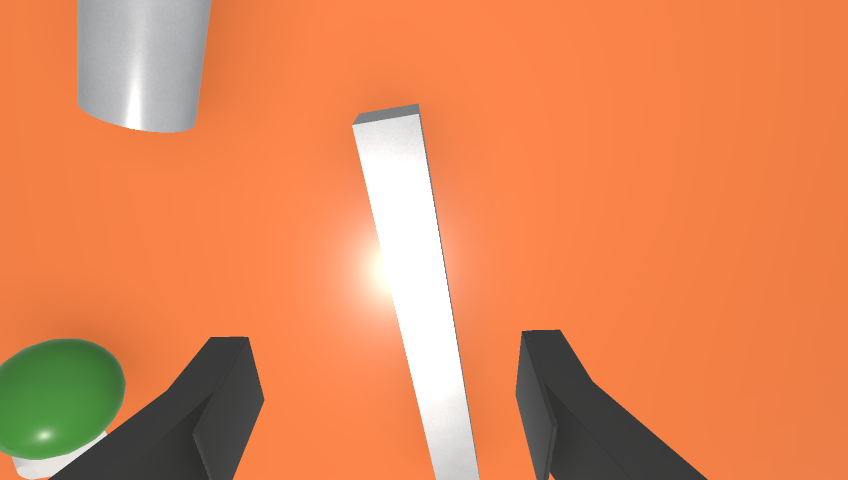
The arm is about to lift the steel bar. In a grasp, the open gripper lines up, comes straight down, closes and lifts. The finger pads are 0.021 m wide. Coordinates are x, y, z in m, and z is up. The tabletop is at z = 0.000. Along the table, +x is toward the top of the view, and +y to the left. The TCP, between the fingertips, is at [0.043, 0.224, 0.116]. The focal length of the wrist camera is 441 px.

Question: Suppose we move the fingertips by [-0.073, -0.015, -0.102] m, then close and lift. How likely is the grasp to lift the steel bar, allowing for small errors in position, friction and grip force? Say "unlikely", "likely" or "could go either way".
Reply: likely
